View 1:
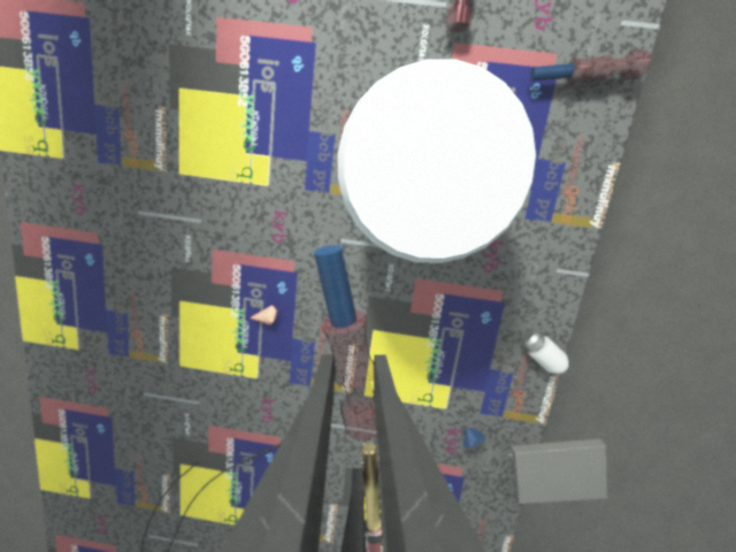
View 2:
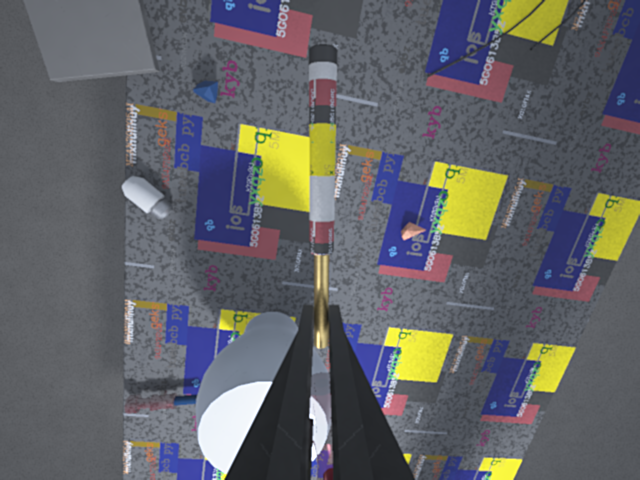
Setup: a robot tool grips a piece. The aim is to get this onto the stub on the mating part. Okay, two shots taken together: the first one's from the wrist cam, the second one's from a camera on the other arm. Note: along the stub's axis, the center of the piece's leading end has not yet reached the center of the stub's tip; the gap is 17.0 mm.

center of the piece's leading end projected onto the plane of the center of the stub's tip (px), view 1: x=368, y=455
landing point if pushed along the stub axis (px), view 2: x=321, y=351
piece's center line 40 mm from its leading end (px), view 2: x=330, y=456
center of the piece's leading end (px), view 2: x=321, y=382

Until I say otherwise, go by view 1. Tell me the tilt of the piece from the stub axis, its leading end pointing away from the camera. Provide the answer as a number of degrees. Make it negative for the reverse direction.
+5

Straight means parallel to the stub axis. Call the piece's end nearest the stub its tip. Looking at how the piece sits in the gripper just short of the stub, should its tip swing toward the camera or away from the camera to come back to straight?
Its tip should swing 5° toward the camera.
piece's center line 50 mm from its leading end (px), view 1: x=344, y=323
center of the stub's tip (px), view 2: x=320, y=345
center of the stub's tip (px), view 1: x=369, y=447

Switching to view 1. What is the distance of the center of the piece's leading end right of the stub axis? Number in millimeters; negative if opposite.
-0.6

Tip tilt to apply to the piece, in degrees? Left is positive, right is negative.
+7°

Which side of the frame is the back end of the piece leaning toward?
Left
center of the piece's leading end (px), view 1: x=366, y=423

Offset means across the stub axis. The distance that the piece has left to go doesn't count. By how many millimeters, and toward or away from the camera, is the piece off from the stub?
5.1 mm toward the camera.

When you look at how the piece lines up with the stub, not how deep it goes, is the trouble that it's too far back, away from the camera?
No
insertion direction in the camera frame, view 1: [0.05, 0.95, 0.30]

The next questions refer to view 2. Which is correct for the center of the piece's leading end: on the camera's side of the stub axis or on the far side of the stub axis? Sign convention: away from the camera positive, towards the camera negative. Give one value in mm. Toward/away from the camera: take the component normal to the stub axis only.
-5.2

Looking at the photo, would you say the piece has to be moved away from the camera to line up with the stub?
Yes
